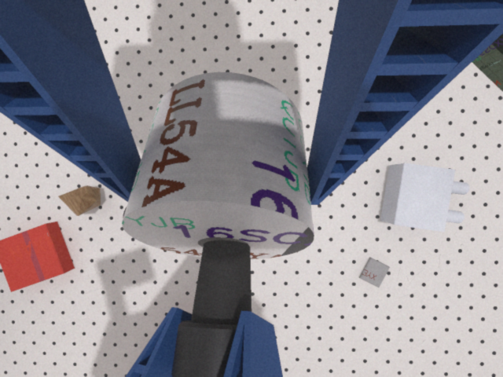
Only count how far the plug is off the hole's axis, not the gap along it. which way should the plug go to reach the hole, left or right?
left
